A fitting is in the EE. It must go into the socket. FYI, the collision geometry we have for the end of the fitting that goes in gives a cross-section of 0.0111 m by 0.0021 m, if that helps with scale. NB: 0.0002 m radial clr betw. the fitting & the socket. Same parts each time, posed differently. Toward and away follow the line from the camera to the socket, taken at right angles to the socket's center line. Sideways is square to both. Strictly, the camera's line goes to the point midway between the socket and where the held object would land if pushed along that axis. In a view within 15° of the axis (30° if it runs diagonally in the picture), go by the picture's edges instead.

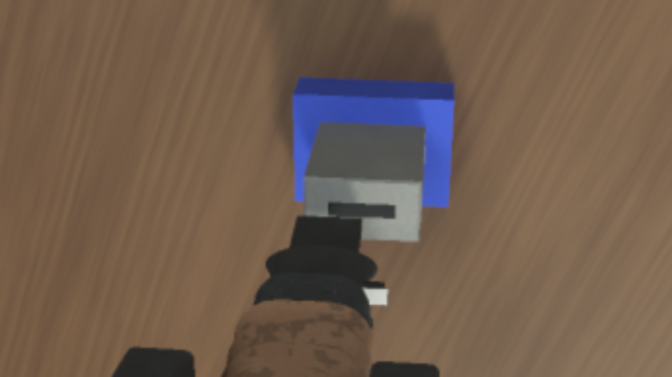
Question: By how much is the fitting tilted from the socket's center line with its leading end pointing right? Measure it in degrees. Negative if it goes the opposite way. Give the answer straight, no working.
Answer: -1
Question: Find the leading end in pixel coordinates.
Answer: (329, 222)
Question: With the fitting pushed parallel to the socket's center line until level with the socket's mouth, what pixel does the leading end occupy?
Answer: (330, 218)
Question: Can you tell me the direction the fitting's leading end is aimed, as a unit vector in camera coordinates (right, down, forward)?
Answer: [0.03, -0.54, 0.84]

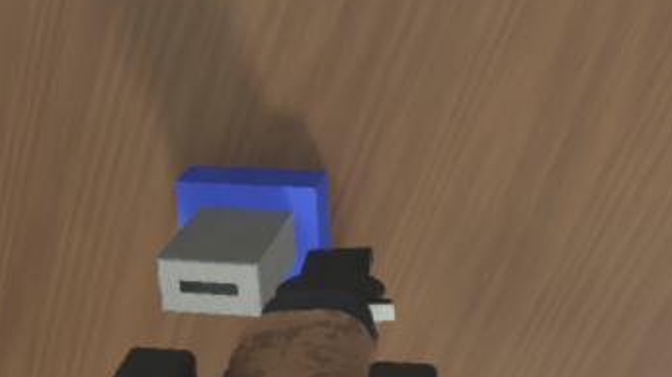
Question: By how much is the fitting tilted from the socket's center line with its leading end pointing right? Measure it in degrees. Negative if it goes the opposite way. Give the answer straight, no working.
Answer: -7
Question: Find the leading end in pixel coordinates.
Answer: (340, 253)
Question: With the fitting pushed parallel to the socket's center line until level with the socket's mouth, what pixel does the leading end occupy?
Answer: (353, 229)
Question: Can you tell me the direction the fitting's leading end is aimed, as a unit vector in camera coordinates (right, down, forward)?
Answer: [0.05, -0.47, 0.88]

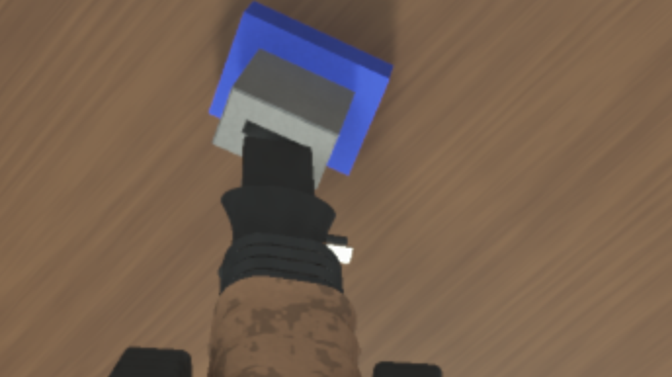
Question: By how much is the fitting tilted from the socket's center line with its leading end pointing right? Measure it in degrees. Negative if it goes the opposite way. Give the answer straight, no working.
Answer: -13
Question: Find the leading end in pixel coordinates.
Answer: (277, 146)
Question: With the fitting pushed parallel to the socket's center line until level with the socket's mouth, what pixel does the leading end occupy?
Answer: (288, 123)
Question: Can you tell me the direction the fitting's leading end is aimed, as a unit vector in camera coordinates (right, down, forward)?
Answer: [-0.08, -0.68, 0.73]

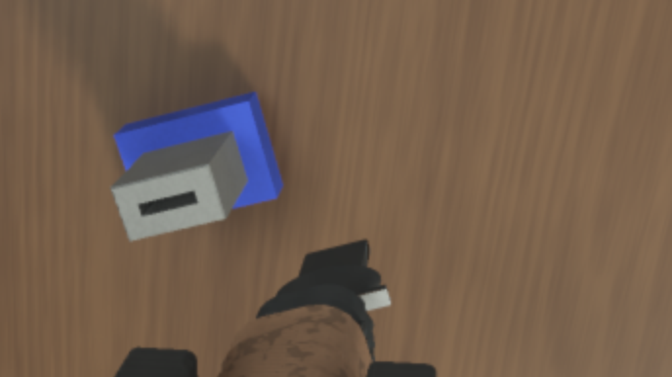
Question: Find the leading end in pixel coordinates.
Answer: (338, 251)
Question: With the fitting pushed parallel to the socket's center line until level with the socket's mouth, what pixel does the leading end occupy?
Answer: (349, 211)
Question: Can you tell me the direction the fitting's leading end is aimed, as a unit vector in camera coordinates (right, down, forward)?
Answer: [0.05, -0.48, 0.88]

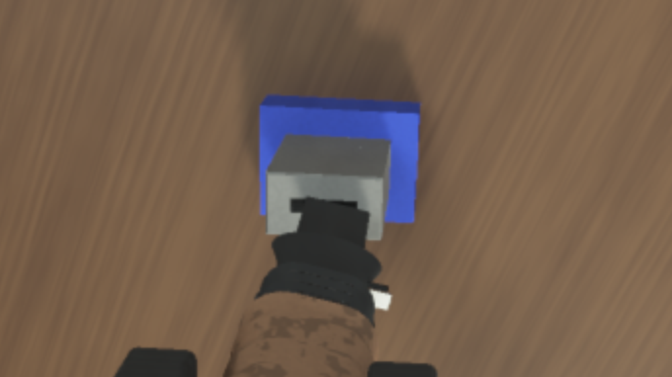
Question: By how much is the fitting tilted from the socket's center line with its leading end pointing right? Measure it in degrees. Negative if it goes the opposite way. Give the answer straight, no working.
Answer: -2
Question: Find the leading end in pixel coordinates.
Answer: (337, 209)
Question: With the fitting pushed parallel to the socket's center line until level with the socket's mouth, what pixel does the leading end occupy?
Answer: (337, 208)
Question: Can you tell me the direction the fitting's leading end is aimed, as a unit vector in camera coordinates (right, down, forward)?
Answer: [0.05, -0.57, 0.82]

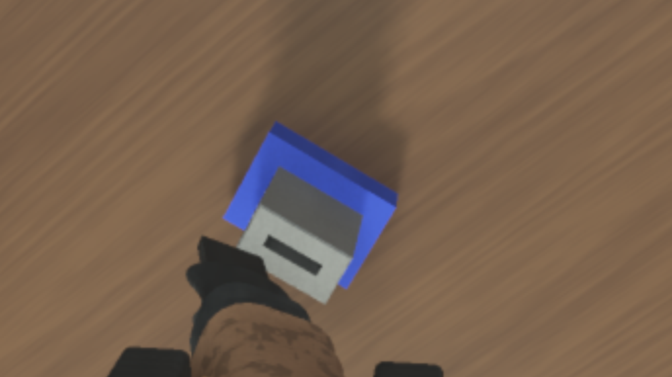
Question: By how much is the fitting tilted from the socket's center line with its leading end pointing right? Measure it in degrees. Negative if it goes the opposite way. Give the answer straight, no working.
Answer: -13
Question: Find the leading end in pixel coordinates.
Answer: (229, 251)
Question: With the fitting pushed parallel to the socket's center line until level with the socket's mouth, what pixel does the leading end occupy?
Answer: (246, 219)
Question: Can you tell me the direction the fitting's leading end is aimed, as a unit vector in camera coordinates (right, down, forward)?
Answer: [-0.19, -0.47, 0.86]
